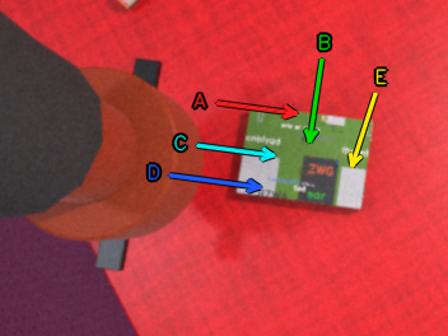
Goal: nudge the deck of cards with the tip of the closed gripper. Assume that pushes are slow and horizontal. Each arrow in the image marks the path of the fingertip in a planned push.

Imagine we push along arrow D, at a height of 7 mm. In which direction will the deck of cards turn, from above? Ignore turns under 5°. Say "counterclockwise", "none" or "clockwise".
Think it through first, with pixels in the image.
The push goes from (170, 175) to (259, 187).
In the image, it goes mostly right.
The center of mass is at (306, 157).
The push's line passes below the center of mass.
Pushing right, below the center of mass, turns it counterclockwise.
Answer: counterclockwise
